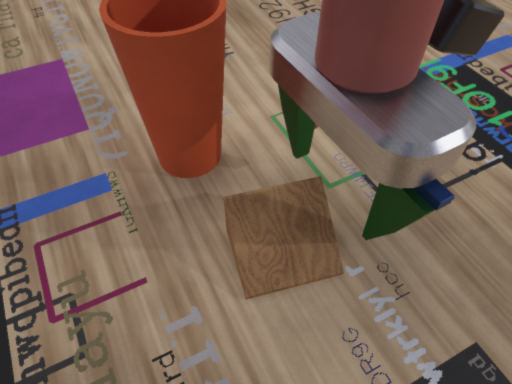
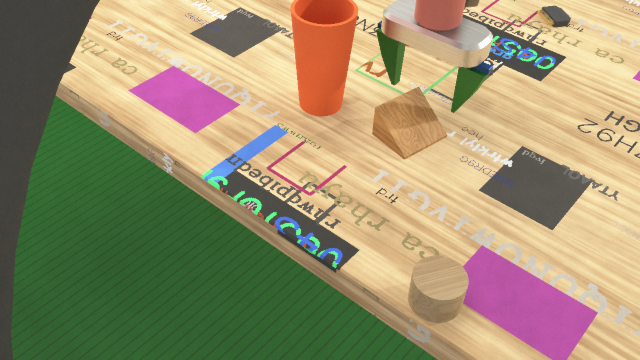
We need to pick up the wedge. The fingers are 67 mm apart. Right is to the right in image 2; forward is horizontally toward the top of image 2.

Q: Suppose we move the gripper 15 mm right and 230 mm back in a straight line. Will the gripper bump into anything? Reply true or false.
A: true
